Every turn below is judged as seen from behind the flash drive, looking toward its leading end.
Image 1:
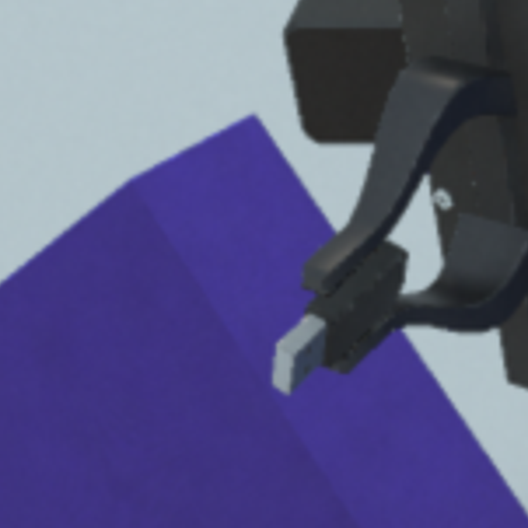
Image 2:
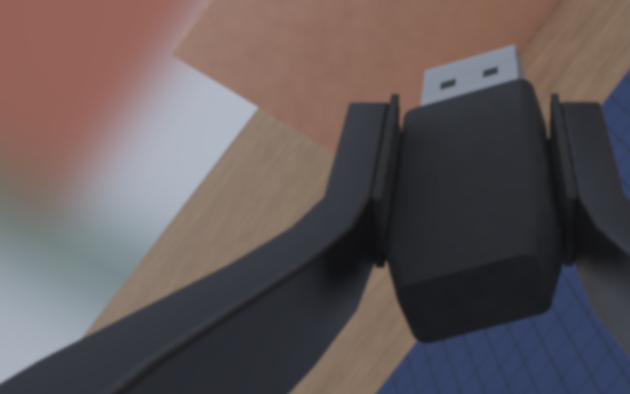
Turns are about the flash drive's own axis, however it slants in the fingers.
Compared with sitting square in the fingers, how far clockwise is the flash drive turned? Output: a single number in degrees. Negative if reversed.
-18
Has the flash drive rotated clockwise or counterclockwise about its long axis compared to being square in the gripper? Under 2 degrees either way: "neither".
Counterclockwise
